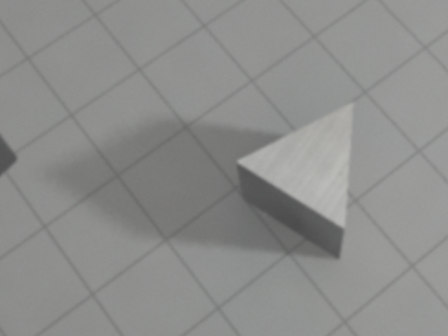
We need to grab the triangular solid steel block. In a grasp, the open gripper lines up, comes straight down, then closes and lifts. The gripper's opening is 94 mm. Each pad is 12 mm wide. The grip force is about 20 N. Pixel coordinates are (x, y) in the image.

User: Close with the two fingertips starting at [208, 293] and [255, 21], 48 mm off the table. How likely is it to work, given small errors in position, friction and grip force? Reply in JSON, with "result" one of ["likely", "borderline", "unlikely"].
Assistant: {"result": "unlikely"}
